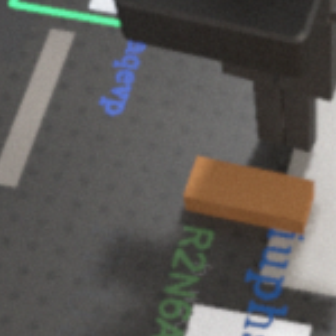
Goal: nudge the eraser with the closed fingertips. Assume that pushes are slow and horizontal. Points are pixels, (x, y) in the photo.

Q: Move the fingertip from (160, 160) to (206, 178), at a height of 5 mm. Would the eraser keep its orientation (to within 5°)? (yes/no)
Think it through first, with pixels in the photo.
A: In the photo, it goes mostly right.
The center of mass is at (250, 195).
The push's line passes through the center of mass.
Pushing right, through the center of mass, slides it with almost no turn.
Answer: yes
